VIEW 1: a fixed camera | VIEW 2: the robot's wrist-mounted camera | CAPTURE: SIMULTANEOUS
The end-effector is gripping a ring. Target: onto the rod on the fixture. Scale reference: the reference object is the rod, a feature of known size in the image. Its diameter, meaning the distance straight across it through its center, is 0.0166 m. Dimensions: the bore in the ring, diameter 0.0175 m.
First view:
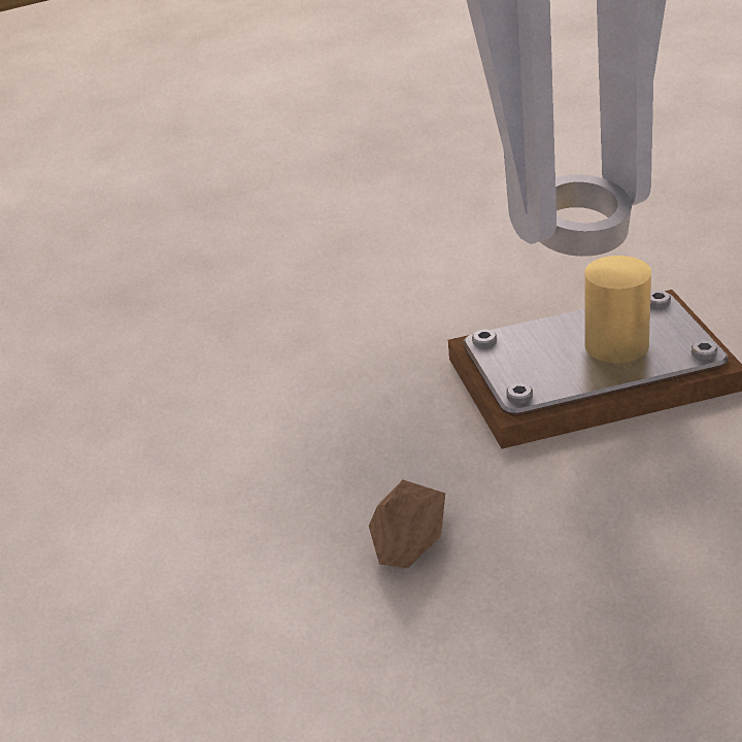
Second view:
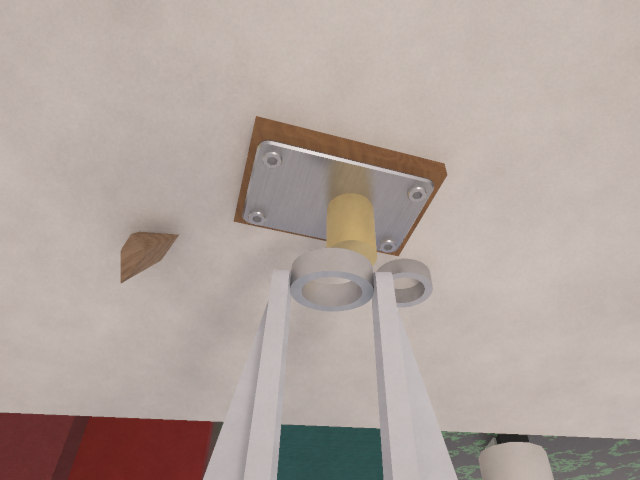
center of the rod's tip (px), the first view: (618, 271)
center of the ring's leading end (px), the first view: (578, 227)
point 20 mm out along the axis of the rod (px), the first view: (619, 200)
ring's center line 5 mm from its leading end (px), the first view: (580, 211)
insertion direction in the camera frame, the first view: [0.09, 0.82, 0.56]
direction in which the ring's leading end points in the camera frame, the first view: [0.02, 0.74, 0.67]
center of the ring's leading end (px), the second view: (332, 269)
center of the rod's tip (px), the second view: (351, 257)
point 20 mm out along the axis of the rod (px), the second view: (352, 308)
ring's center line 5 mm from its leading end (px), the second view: (331, 284)
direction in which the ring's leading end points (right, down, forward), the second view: [0.03, -0.82, 0.57]
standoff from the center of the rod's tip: 11.6 mm
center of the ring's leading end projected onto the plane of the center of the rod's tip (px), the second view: (332, 241)
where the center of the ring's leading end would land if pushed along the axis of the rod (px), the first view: (579, 268)

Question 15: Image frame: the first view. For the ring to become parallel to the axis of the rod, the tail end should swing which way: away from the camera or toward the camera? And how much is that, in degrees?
7° away

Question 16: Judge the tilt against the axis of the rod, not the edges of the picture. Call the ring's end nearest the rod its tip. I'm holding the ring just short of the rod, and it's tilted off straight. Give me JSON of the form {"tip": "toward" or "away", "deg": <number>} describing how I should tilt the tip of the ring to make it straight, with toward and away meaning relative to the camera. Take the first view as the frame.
{"tip": "toward", "deg": 7}

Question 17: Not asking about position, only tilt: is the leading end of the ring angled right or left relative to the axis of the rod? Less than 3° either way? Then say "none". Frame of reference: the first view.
left

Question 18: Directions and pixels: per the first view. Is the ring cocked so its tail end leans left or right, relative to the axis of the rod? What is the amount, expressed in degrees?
5° right

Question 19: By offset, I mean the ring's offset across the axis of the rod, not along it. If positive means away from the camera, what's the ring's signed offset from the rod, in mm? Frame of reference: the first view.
+2.0 mm

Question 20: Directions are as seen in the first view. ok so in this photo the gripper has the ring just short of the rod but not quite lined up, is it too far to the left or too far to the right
too far to the left

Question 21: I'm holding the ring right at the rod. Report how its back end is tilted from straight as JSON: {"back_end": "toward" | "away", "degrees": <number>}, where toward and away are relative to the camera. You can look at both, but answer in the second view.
{"back_end": "away", "degrees": 9}

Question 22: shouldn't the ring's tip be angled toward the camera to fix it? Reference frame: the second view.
no
